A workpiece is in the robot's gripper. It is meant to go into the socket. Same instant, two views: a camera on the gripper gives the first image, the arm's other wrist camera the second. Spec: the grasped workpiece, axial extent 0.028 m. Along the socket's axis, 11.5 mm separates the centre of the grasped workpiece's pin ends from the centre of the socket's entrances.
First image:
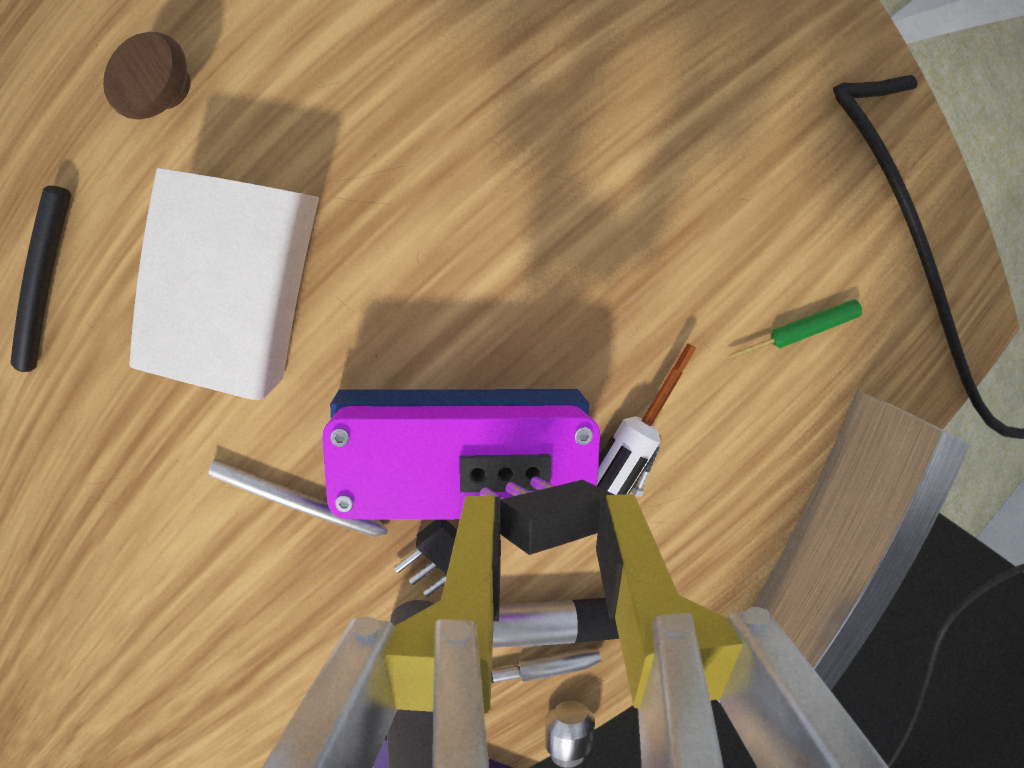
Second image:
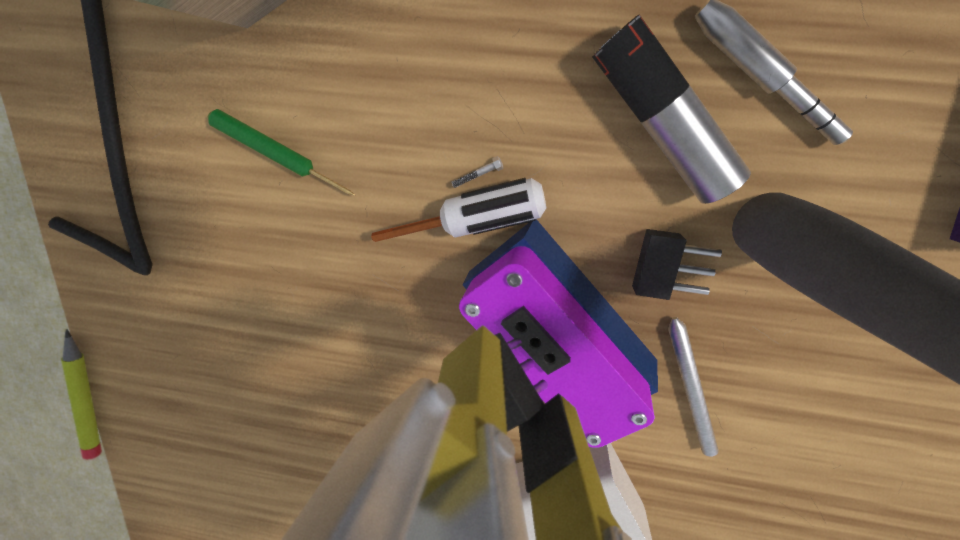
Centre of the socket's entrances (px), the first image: [505, 475]
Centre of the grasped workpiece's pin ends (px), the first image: [510, 487]
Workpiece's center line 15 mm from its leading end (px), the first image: [542, 506]
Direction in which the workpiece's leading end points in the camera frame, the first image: [-0.54, -0.16, 0.83]
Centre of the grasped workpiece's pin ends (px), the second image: [530, 363]
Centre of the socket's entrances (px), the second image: [535, 343]
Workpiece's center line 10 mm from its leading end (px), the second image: [517, 370]
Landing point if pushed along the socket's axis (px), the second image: [534, 343]
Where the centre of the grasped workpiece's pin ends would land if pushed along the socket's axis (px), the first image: [505, 473]

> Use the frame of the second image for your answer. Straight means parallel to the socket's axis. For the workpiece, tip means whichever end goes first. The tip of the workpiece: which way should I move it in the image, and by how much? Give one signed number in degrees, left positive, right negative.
18.8°

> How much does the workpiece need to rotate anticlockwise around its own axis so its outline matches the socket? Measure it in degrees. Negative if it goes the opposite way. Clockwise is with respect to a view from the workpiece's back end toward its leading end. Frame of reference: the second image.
-1.2

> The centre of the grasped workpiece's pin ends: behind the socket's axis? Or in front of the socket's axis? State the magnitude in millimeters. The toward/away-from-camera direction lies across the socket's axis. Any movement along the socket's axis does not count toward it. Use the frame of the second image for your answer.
0 mm

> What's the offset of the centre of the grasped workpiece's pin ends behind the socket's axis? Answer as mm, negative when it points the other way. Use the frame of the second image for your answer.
0

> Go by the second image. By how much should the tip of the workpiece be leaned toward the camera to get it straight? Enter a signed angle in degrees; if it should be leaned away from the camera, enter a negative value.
17.3°

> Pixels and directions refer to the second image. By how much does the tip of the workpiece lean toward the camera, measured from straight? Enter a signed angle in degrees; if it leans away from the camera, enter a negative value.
-17.3°

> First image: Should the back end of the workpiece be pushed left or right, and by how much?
Left, 23.7°

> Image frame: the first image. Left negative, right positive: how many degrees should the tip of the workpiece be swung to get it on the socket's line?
23.7°
